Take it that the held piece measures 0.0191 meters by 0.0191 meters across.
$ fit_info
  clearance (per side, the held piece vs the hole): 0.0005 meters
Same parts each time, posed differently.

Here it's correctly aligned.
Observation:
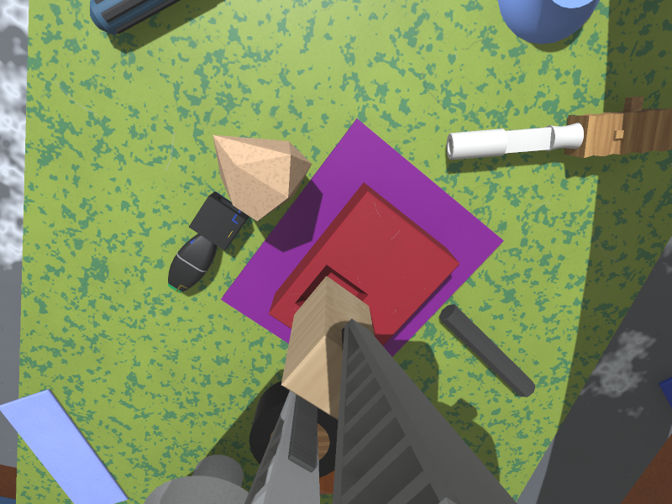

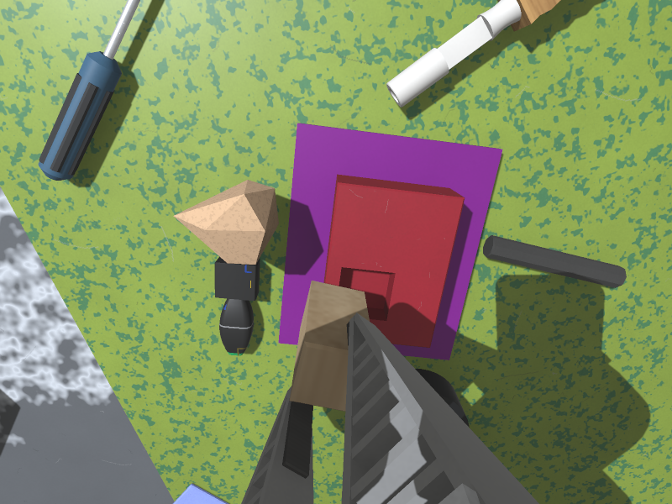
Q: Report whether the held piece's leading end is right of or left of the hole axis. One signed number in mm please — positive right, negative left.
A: -13
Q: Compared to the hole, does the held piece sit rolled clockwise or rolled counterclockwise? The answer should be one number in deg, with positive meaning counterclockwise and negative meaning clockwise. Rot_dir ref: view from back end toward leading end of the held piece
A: -7
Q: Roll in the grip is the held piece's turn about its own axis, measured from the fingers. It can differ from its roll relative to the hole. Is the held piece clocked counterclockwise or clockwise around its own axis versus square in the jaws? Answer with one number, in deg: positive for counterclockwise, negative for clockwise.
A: 24
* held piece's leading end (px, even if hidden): [331, 308]
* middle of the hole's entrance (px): [364, 294]

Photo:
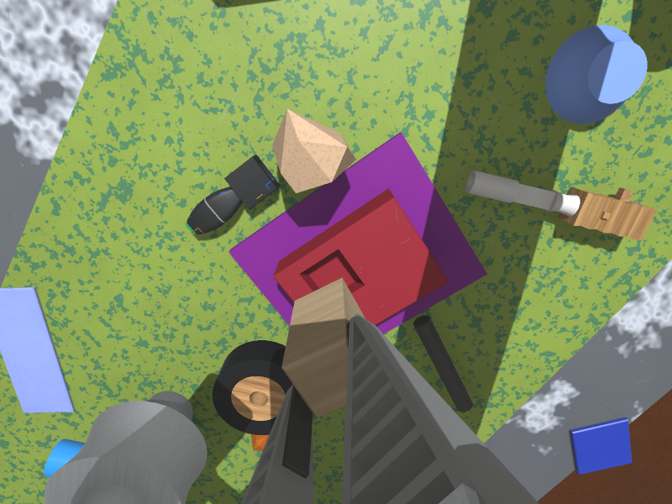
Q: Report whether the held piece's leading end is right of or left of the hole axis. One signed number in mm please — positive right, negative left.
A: 0
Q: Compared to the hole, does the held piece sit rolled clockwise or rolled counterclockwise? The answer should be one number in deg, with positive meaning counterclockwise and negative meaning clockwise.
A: -7
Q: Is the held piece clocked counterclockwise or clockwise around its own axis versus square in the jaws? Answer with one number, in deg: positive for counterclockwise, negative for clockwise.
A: -24
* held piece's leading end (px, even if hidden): [331, 309]
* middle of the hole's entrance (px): [332, 279]

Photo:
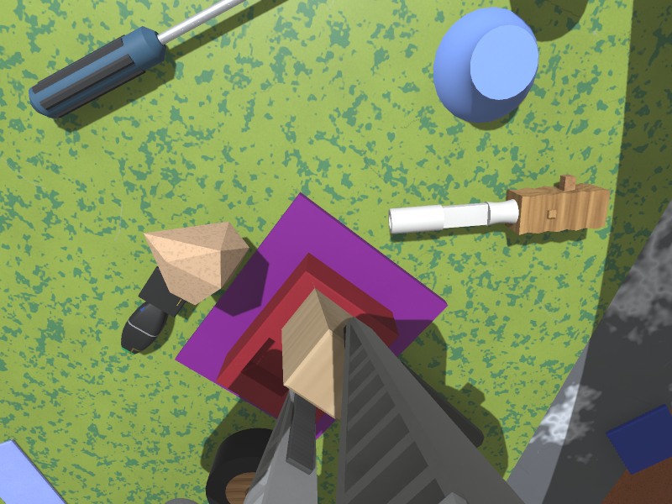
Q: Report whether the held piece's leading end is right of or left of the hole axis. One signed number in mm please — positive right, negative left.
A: 14
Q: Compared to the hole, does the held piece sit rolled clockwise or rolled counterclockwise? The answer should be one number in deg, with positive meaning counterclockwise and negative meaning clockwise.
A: -2
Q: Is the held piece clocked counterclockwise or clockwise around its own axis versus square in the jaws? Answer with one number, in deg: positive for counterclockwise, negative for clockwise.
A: -2
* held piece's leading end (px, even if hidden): [318, 322]
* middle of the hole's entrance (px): [275, 368]

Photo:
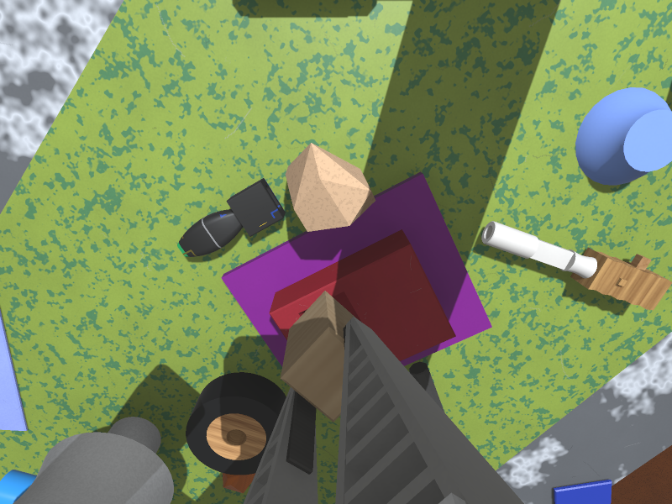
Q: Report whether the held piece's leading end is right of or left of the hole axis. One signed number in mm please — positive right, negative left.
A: -2
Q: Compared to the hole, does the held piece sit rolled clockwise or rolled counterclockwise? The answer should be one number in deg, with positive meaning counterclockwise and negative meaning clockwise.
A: 19
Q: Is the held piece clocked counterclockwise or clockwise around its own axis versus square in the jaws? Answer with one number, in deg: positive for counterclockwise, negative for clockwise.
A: -5
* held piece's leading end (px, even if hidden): [326, 325]
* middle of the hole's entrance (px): [333, 322]
